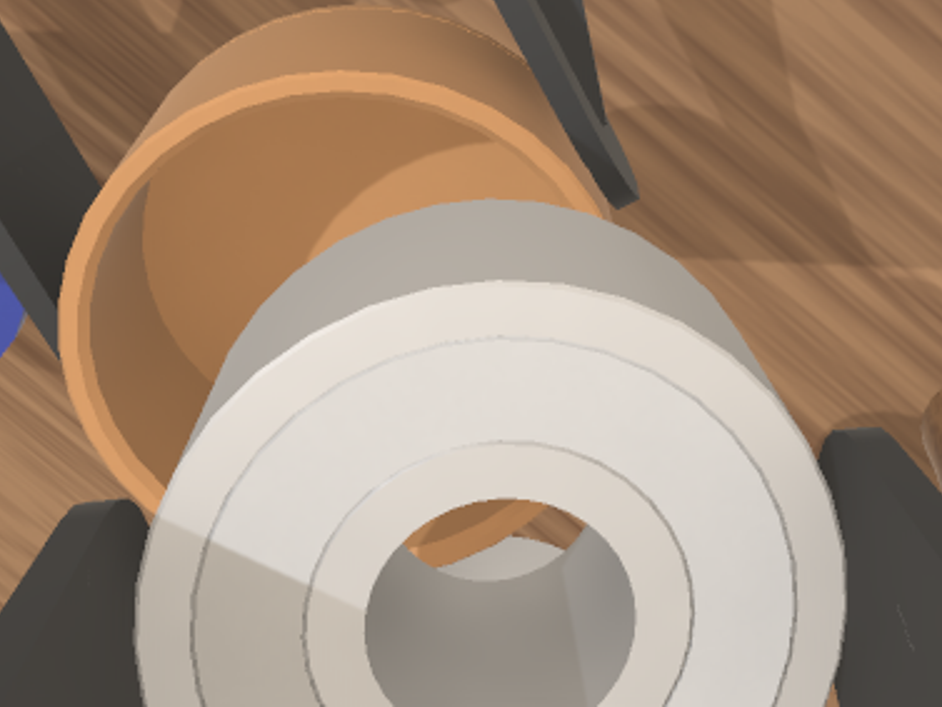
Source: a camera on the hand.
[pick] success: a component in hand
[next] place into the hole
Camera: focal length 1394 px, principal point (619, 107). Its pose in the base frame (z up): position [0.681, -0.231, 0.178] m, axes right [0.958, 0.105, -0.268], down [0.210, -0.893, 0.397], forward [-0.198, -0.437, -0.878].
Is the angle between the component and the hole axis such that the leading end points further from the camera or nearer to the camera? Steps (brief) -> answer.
If it were straight, the component would be seen about 33° from end-on
It's seen about 25° from end-on
Its back end leans 33 - 25 = 8° nearer to the camera, so its leading end points further from the camera
Answer: further
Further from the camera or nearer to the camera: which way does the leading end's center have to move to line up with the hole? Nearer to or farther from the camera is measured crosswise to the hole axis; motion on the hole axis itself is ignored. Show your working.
Leading end at (491, 479), hole at (351, 343)
Gap along the axis ≈ 18.5 mm
Pushed straight in, it lands at (489, 367)
Its miss has a component of 16.6 px further from the camera
Scale that way ≈ 9.86 px/mm
Offset = 16.6 / 9.86 = 1.7 mm
Answer: nearer
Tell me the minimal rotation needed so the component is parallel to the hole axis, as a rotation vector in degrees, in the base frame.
[8, -1, -3]
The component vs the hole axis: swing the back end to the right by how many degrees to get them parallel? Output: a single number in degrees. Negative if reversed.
0
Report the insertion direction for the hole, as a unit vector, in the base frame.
[-0.35, -0.15, -0.93]
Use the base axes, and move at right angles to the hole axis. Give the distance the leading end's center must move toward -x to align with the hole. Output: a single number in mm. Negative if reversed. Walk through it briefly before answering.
Move to the right ≈ -12.6 mm, along [0.94, -0.02, -0.35]
Move further from the camera ≈ -1.7 mm, along [0.03, -0.99, 0.15]
x: -12.6 × 0.94 + -1.7 × 0.03 = -11.9 mm
Answer: 11.9
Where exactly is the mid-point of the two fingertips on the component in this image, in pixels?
(497, 566)
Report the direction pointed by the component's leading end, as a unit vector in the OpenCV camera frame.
[-0.12, -0.17, 0.98]
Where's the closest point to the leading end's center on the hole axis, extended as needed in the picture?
(331, 453)
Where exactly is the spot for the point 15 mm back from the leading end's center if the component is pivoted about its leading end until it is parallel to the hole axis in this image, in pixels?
(494, 600)
